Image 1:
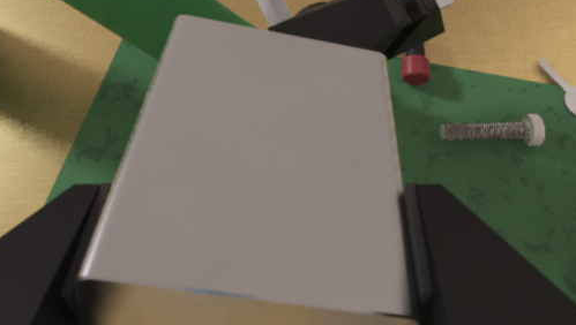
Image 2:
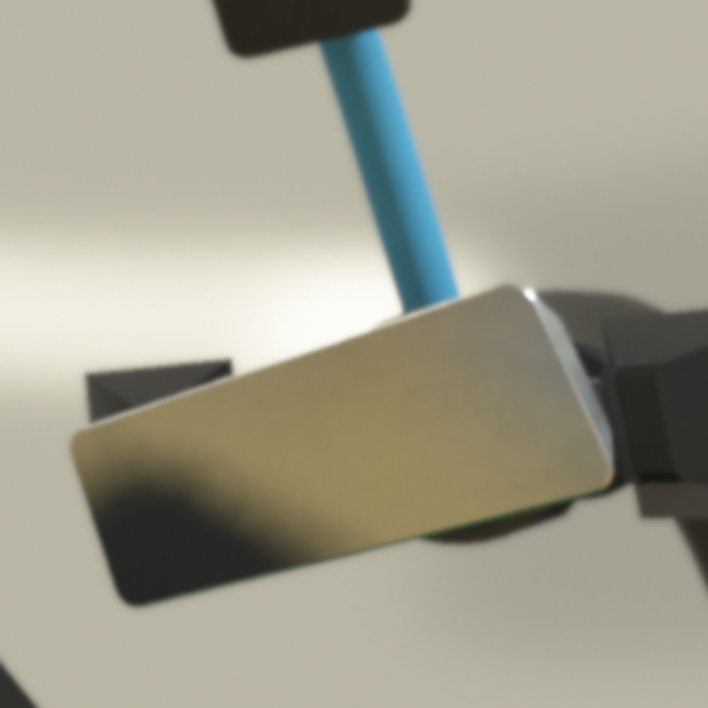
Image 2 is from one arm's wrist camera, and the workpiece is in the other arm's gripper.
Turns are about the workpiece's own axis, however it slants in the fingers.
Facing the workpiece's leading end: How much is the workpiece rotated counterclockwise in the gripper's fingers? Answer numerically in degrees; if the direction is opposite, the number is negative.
13

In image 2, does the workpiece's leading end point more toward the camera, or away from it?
toward
